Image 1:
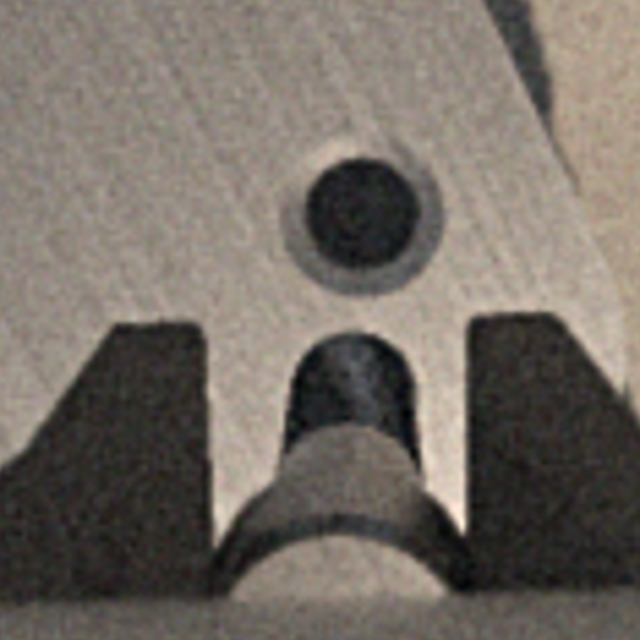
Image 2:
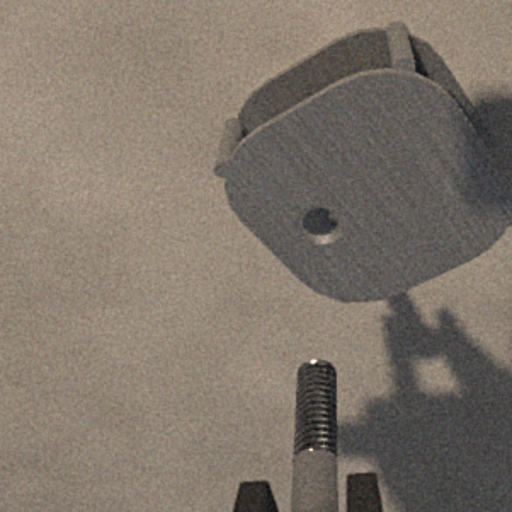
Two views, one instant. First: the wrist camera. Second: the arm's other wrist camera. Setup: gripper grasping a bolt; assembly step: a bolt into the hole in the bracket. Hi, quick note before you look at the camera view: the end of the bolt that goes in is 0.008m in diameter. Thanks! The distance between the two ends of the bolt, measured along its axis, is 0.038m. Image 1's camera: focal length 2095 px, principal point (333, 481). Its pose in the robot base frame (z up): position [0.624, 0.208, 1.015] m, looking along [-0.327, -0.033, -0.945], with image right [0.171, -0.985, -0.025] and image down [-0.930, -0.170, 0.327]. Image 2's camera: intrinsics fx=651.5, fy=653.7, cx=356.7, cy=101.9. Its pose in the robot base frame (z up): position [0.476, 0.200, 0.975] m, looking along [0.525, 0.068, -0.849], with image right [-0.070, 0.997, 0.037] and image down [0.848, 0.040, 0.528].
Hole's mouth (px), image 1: (361, 217)
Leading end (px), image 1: (353, 391)
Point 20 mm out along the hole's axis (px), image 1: (358, 276)
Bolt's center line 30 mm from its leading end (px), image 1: (343, 583)
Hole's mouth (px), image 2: (320, 225)
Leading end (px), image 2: (317, 371)
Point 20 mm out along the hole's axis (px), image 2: (319, 285)
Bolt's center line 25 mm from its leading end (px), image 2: (314, 504)
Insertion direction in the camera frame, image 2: [-0.04, -0.53, 0.85]
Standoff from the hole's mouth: 43.3 mm
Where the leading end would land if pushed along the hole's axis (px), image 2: (319, 220)
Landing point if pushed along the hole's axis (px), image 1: (362, 235)

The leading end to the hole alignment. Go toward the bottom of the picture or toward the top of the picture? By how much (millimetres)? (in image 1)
Up, 1.5 mm

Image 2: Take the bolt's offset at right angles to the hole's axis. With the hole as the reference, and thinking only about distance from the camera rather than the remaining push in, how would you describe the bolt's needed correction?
Further from the camera

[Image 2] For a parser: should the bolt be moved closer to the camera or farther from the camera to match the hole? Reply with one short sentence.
It should be moved farther from the camera.
